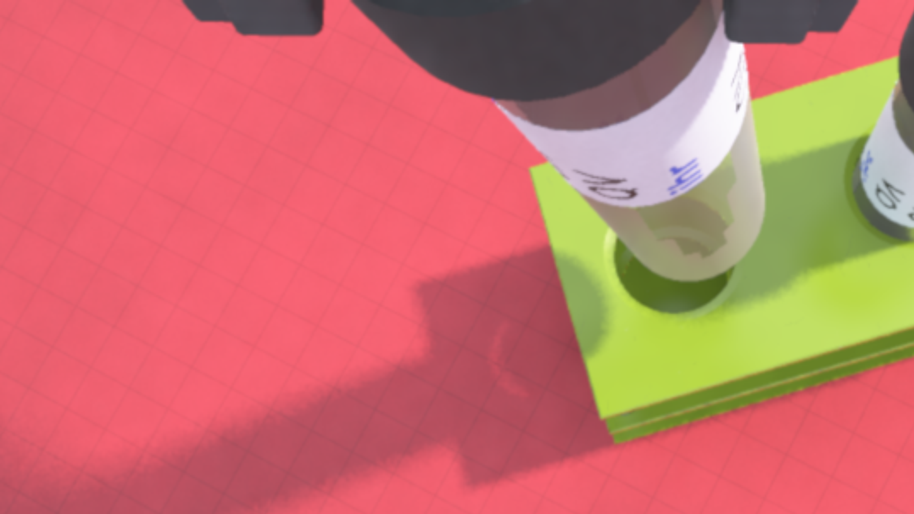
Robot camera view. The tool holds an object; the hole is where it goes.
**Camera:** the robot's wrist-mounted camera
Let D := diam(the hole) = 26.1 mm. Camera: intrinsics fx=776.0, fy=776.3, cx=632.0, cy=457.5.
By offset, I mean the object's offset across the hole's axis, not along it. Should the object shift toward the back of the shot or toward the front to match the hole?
Toward the back
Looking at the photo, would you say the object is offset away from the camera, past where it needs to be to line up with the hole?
No
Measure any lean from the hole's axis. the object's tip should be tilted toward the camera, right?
yes
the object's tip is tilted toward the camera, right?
no
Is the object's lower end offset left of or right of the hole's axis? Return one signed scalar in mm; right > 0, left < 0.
3
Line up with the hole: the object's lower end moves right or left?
left
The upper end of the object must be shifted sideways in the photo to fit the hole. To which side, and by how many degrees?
Right, 9°
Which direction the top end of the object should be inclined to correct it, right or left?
It should be inclined to the right.
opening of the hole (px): (674, 251)
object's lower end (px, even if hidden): (692, 209)
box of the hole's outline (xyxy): [613, 193, 736, 311]
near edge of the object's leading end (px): (691, 274)
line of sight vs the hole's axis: 21°
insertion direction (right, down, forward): [0.05, 0.11, 0.99]
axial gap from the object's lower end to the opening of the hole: 29 mm
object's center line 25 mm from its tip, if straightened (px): (696, 134)
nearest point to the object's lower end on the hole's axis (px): (674, 190)
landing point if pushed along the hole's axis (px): (689, 267)
